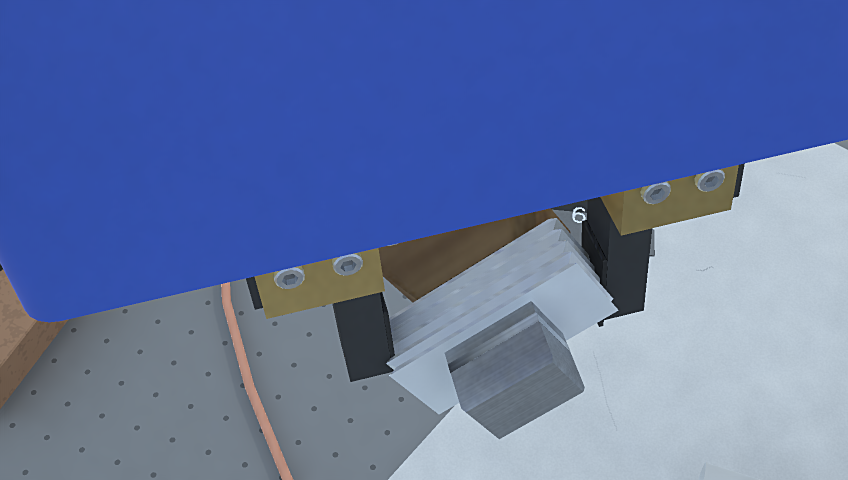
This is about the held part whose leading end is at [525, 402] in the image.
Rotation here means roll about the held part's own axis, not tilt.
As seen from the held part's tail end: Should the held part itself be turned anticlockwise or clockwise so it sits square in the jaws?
anticlockwise
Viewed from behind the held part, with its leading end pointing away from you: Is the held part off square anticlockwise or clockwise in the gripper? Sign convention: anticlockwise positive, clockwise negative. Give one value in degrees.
-29
